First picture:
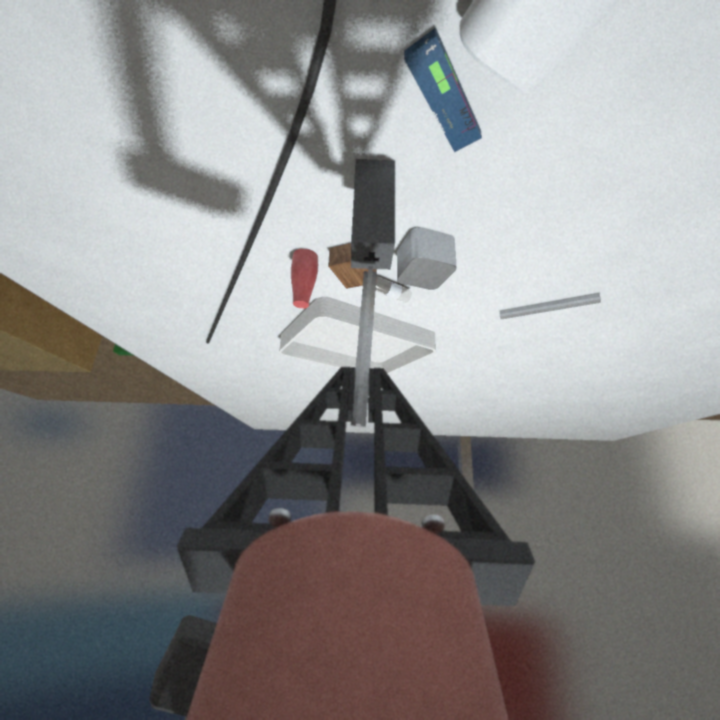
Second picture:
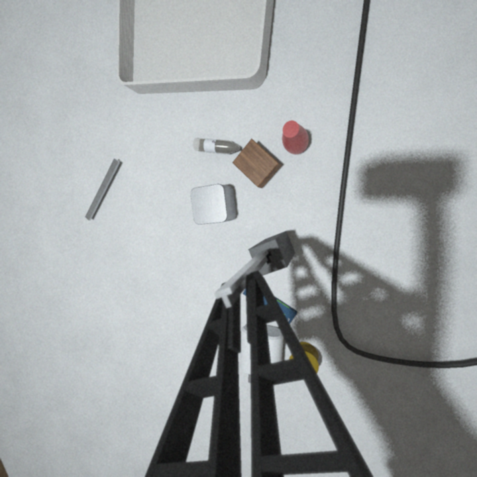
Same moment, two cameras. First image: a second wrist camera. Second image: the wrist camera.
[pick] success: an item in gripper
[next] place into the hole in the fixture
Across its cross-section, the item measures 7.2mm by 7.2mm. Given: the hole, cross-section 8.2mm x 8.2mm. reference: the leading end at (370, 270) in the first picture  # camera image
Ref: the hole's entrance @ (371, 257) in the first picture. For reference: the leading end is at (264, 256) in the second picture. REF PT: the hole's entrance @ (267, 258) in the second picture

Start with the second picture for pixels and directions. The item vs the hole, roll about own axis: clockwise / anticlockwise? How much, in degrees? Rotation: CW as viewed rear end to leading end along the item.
Anticlockwise, 1°
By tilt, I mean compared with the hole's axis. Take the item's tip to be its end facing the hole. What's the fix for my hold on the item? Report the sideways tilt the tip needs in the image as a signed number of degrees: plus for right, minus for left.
2°
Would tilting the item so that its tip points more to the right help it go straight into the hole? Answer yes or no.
yes
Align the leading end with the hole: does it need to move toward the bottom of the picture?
Yes
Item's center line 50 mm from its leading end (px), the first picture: (363, 356)
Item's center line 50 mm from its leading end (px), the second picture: (246, 275)
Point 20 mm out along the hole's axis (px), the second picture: (260, 264)
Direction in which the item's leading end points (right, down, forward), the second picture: [0.28, -0.13, 0.95]
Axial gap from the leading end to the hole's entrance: 6 mm
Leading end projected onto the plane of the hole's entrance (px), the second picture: (266, 254)
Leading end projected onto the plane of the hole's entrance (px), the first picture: (370, 260)
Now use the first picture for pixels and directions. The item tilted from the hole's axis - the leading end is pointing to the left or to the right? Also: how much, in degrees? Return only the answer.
Right, 2°
